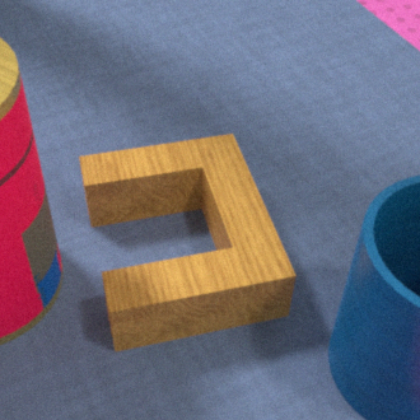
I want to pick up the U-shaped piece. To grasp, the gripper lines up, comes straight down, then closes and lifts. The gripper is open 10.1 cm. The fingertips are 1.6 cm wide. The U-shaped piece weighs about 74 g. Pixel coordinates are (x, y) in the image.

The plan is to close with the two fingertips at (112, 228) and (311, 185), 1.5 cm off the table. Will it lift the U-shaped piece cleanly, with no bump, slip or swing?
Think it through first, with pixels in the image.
Way in: clear.
The fingers overlap it by 1.3 cm from their tips.
Width at the pads: 2.1 cm
Once gripped, the pads press on it head-on.
Weight: about 74 g
Center of mass: (194, 230), 2.4 cm horizontally from the middle of where it's gripped
The pads can hold that.
Answer: Yes.
